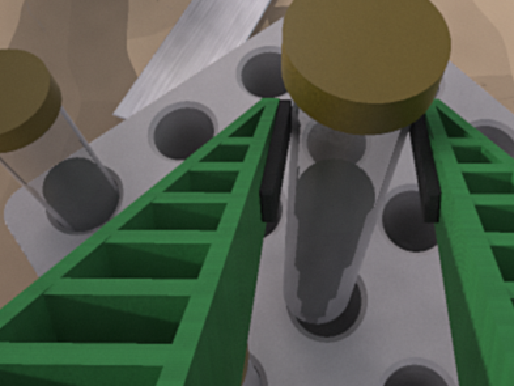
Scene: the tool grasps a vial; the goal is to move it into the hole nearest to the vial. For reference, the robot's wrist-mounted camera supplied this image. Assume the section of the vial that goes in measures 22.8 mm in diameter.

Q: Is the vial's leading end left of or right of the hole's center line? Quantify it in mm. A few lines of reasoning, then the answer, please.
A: Bottom at x=316, y=289, hole at x=326, y=298
Gap along the axis ≈ 1.0 mm
Pushed straight in, it lands at x=316, y=289
Its miss has a component of 10.4 px left
Scale that way ≈ 2.97 px/mm
Offset = 10.4 / 2.97 = 3.5 mm
Answer: left, 3.5 mm

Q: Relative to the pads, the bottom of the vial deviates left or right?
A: left

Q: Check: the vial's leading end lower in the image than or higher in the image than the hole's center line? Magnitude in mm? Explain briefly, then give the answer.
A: Bottom at x=316, y=289, hole at x=326, y=298
Gap along the axis ≈ 1.0 mm
Pushed straight in, it lands at x=316, y=289
Its miss has a component of 8.8 px up in the image
Scale that way ≈ 3.06 px/mm
Offset = 8.8 / 3.06 = 2.9 mm
Answer: higher, 2.9 mm

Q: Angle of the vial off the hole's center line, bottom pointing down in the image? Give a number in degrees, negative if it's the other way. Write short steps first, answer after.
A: Bottom at x=316, y=289
50 mm back along its center line: x=328, y=231
If it were straight, that would be at x=316, y=240
The difference has a component of 9.7 px up in the image
At about 3.64 px/mm, that's 9.7 / 3.64 = 2.7 mm
Its top leans asin(2.7 / 50) = 3° that way, so its bottom points down in the image
Answer: 3

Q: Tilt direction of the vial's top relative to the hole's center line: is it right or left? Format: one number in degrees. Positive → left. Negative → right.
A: -3
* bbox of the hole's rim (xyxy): [291, 263, 361, 336]
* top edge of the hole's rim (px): x=327, y=263
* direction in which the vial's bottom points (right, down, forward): [-0.09, 0.59, 0.80]
